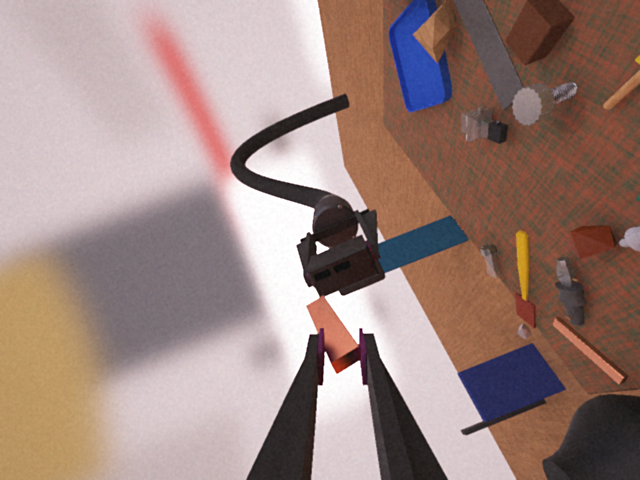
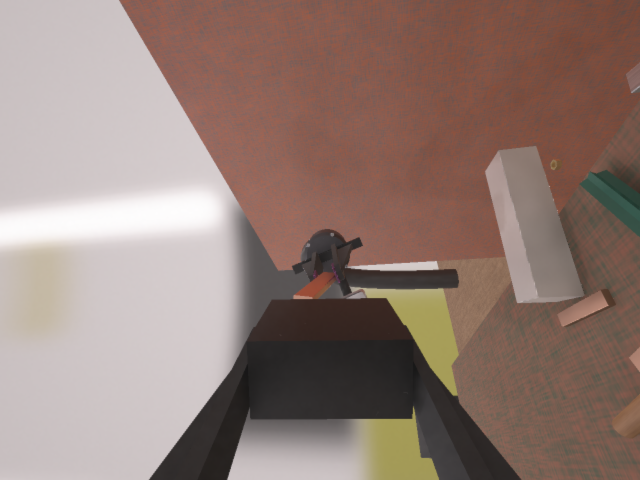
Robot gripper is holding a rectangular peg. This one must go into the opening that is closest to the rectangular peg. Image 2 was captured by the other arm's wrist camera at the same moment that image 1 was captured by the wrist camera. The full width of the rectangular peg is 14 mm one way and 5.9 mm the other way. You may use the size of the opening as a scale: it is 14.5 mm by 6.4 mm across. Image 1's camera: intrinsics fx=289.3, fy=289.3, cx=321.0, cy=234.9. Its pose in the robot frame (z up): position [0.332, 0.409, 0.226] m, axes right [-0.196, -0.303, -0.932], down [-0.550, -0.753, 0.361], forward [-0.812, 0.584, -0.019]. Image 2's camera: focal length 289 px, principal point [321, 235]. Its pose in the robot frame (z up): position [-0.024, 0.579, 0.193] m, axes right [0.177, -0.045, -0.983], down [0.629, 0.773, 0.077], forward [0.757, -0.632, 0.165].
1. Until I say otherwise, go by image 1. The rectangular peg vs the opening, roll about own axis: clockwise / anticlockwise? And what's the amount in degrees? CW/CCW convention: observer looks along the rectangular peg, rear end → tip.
2° anticlockwise
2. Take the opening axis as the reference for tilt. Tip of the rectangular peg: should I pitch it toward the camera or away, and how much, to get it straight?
Toward, 8°
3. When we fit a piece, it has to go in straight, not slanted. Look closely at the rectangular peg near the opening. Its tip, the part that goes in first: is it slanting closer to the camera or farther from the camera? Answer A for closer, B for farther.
B
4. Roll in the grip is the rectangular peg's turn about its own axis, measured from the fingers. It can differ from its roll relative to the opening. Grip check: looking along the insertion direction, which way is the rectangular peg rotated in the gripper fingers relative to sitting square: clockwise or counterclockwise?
Counterclockwise
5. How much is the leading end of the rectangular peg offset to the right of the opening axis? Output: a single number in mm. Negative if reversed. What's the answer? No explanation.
-1.1
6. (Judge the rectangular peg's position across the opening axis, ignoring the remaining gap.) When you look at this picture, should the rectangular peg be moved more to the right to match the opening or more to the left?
right
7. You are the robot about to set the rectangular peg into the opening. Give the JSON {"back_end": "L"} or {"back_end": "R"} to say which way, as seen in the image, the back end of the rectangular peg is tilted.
{"back_end": "R"}
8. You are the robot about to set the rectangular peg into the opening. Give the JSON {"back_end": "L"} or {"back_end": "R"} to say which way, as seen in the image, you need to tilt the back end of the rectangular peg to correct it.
{"back_end": "L"}
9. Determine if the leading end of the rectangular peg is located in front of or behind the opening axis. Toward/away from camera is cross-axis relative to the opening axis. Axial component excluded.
Behind
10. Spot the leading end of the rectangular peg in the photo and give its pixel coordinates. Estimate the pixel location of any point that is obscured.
[316, 304]
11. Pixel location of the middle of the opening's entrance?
[322, 275]
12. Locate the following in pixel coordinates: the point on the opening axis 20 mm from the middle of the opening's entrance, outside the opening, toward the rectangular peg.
[321, 283]
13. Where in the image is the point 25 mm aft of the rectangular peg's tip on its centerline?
[324, 317]
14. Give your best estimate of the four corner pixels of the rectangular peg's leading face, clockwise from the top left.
[305, 305], [323, 294], [327, 302], [309, 313]
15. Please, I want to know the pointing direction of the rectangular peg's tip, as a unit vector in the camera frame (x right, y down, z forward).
[-0.19, -0.08, 0.98]
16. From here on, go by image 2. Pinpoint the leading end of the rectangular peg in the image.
[302, 300]
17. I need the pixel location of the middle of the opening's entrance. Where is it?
[296, 335]
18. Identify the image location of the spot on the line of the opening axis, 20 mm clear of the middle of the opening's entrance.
[300, 320]
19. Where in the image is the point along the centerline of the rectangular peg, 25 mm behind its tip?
[314, 290]
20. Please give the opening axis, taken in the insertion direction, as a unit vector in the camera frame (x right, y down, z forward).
[-0.02, 0.10, -1.00]
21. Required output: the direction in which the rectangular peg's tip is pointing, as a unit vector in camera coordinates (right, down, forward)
[-0.29, 0.10, -0.95]
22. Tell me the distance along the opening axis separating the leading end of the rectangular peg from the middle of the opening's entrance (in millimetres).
54.5
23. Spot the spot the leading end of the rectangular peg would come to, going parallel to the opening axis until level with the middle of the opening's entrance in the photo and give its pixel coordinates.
[293, 334]
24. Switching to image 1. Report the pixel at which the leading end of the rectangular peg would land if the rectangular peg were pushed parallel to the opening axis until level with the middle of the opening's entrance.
[320, 276]
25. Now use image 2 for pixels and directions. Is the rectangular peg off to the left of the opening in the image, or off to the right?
It's off to the left.
